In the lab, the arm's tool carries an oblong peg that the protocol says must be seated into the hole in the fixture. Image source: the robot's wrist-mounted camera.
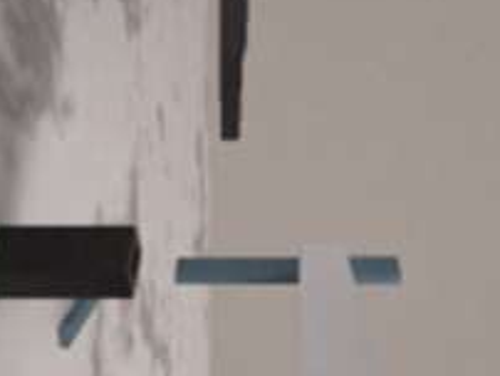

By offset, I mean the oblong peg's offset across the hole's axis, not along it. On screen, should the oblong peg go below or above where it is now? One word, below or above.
above
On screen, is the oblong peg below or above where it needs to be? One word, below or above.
below
